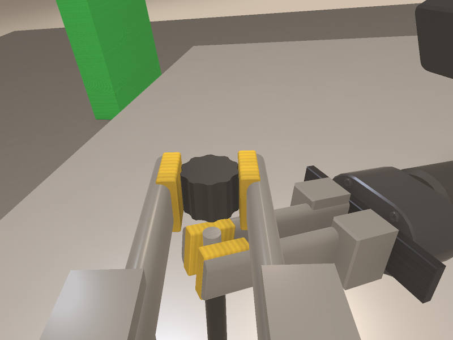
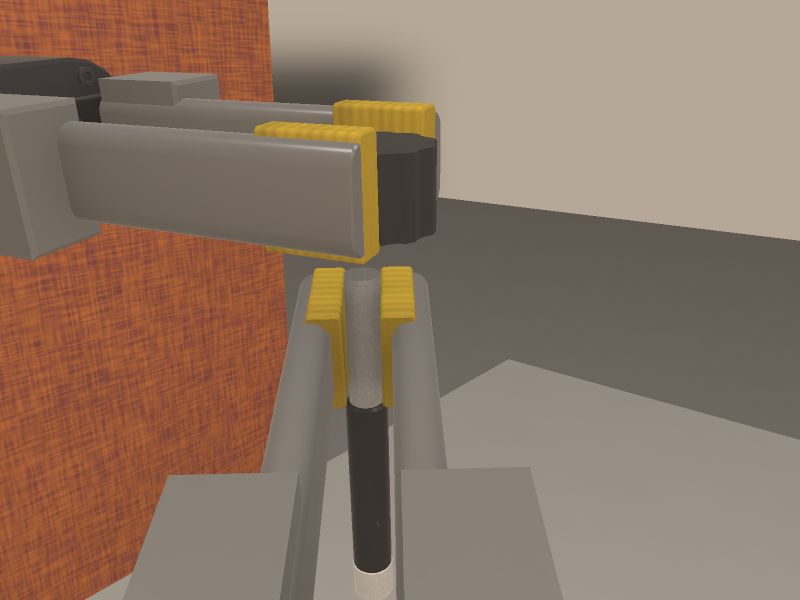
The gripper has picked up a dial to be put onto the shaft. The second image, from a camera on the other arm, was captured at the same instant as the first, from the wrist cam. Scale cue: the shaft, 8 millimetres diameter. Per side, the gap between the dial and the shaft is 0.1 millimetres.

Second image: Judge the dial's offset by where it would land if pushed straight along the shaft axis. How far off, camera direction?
2.3 mm too close to the camera.
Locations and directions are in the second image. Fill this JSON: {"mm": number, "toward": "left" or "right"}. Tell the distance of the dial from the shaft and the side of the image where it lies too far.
{"mm": 4.3, "toward": "right"}
